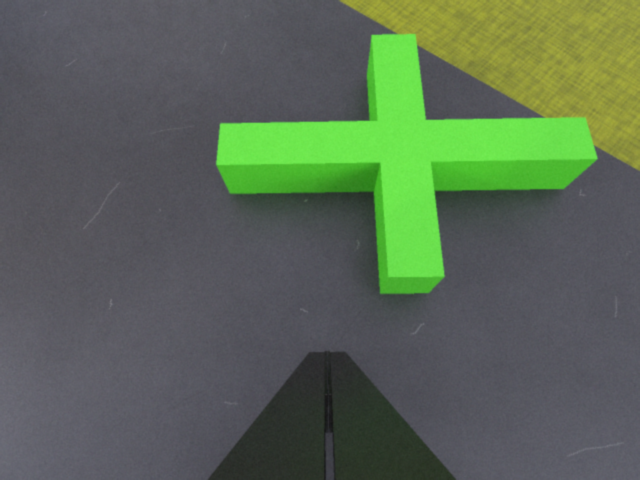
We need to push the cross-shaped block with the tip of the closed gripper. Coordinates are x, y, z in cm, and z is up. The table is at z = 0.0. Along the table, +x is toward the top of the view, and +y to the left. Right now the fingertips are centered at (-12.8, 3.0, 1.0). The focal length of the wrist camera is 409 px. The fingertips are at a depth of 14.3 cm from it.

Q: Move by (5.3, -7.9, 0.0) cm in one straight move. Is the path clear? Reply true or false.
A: false

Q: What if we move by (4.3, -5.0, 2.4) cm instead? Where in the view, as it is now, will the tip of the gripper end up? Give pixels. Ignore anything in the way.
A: (478, 225)
